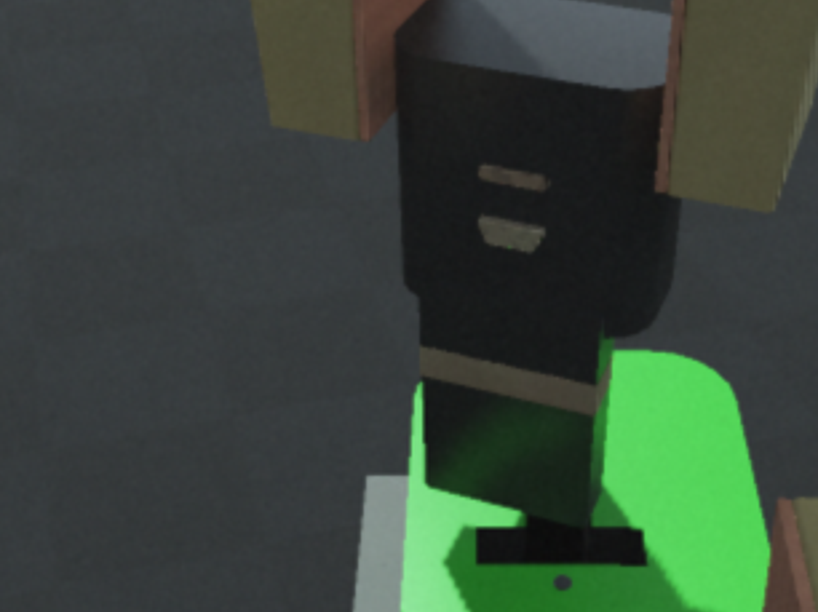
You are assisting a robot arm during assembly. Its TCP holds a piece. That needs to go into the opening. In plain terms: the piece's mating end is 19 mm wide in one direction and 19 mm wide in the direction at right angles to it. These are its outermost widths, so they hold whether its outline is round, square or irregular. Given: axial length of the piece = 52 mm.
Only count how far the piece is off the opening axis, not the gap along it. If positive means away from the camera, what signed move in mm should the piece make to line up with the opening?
-1 mm

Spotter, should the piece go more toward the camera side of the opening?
Yes

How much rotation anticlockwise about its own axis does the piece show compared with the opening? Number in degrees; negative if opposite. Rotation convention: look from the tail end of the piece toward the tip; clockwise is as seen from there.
-20.3

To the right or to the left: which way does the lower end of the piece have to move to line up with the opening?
Right

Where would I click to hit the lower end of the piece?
(531, 457)

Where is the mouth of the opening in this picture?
(557, 505)

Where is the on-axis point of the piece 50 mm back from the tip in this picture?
(545, 52)

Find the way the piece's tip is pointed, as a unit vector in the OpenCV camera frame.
[0.00, 0.78, 0.62]

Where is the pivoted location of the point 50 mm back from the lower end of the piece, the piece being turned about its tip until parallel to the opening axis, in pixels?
(545, 53)

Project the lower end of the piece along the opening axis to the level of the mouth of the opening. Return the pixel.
(530, 496)
